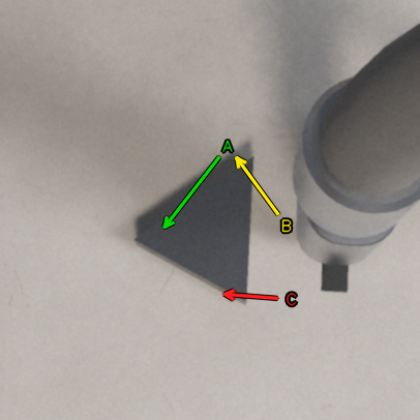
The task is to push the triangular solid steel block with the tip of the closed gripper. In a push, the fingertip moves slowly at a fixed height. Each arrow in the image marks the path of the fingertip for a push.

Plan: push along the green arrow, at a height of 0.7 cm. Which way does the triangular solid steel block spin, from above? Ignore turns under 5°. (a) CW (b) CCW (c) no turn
b
